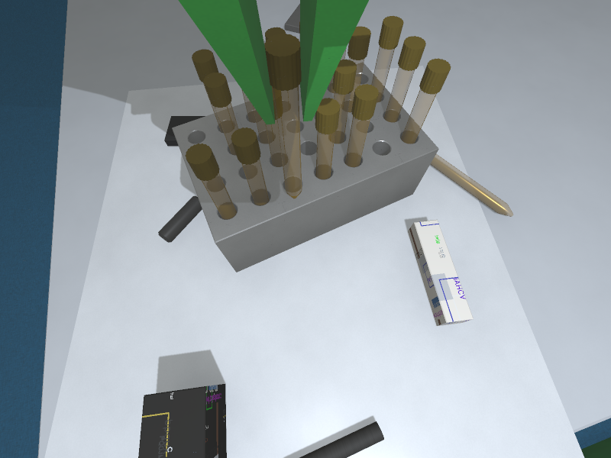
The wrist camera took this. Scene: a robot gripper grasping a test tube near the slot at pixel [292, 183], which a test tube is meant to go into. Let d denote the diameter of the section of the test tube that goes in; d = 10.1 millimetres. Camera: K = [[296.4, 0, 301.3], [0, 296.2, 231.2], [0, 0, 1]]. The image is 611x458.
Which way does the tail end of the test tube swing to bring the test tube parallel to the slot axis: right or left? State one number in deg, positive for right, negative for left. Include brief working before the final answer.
Tip at (294, 197)
50 mm back along its center line: (290, 142)
If it were straight, that would be at (289, 142)
The difference has a component of 0.5 px right
At about 2.05 px/mm, that's 0.5 / 2.05 = 0.2 mm
Its tail end leans asin(0.2 / 50) = 0° that way
Answer: 0
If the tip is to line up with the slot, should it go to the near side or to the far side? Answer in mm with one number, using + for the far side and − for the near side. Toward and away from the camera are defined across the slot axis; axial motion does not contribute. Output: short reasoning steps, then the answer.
Tip at (294, 197), slot at (292, 183)
Gap along the axis ≈ 2.4 mm
Pushed straight in, it lands at (294, 199)
Its miss has a component of 15.4 px to the near side
Scale that way ≈ 1.28 px/mm
Offset = 15.4 / 1.28 = 12.0 mm
Answer: 12.0
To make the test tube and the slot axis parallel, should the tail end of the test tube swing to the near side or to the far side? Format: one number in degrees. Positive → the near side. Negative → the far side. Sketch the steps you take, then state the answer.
If it were straight, the test tube would be seen about 32° from end-on
It's seen about 32° from end-on
Its tail end leans 32 - 32 = 0°
Answer: 0
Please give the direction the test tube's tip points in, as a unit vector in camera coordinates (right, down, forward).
[0.02, 0.43, 0.90]
